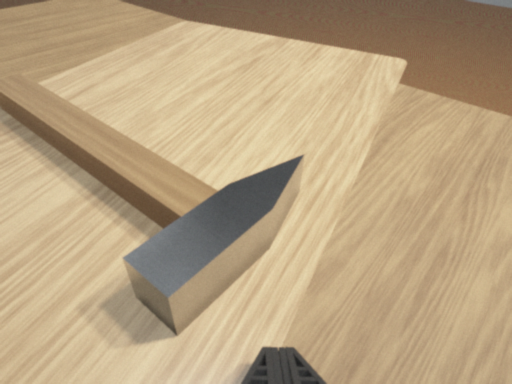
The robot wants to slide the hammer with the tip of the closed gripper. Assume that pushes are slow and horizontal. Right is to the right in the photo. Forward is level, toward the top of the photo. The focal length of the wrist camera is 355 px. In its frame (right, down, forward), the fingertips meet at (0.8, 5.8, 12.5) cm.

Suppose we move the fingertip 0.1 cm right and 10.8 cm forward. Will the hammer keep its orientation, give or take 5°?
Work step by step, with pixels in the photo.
The push goes from (277, 358) to (270, 171).
In the photo, it goes mostly up.
The center of mass is at (202, 221). Projected to the push's height, it's at (203, 230).
The push's line passes right of the center of mass.
Pushing up, right of the center of mass, turns it counterclockwise.
Answer: No

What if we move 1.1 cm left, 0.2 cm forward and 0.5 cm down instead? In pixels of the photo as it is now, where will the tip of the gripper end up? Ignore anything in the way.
(246, 357)

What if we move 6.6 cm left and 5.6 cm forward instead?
(131, 236)
